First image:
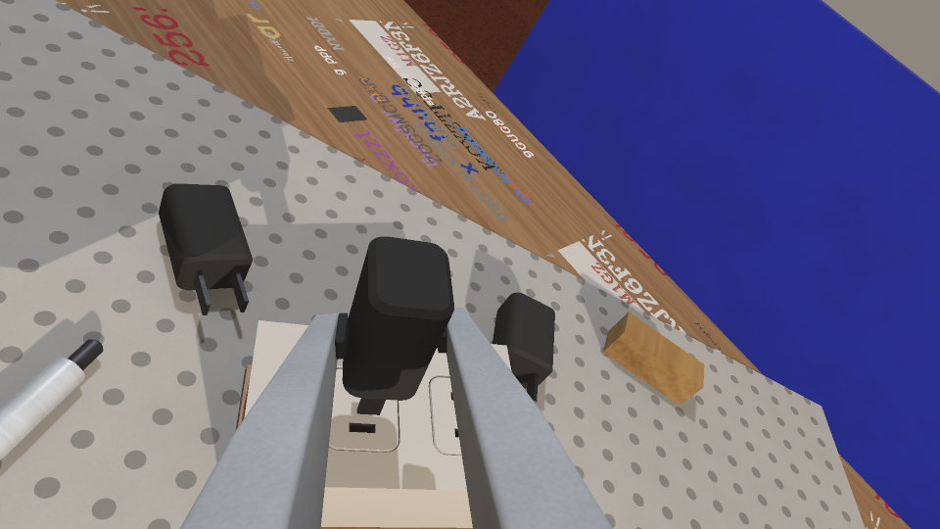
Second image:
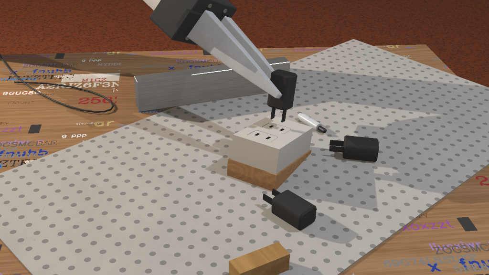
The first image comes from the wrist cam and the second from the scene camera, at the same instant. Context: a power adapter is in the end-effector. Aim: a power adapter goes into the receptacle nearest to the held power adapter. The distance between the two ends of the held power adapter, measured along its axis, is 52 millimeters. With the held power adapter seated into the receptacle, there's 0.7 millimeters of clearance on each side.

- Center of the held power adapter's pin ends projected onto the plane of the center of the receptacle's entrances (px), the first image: x=362, y=408
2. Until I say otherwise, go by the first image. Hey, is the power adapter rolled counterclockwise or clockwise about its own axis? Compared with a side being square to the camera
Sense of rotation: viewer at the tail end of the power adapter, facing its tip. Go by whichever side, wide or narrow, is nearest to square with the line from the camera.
Counterclockwise
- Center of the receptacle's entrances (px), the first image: x=362, y=408
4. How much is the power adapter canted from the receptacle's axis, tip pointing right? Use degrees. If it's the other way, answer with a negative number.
0
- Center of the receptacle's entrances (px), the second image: x=276, y=128
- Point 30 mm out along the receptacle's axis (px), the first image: x=385, y=348
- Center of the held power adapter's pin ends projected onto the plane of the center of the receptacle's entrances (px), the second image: x=276, y=128
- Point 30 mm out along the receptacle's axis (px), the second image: x=280, y=101
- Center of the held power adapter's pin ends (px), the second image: x=277, y=120
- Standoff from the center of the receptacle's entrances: 9 mm
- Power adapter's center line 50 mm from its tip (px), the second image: x=284, y=74
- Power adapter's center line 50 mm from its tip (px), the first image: x=410, y=276
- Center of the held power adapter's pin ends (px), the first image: x=368, y=392
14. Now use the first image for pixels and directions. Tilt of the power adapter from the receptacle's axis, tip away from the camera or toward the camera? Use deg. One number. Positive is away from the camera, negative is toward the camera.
0
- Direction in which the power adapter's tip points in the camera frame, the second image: [-0.11, 0.92, 0.36]
